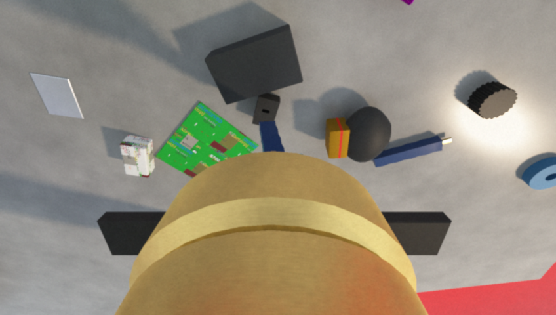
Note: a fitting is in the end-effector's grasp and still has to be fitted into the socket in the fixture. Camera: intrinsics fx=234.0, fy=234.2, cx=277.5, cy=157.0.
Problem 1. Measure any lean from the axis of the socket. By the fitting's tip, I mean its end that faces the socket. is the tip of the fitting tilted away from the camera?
yes
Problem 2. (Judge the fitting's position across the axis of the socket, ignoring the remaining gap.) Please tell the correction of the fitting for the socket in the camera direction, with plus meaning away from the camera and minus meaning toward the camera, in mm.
-1 mm
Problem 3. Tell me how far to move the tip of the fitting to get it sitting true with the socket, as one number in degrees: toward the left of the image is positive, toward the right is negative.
-7°
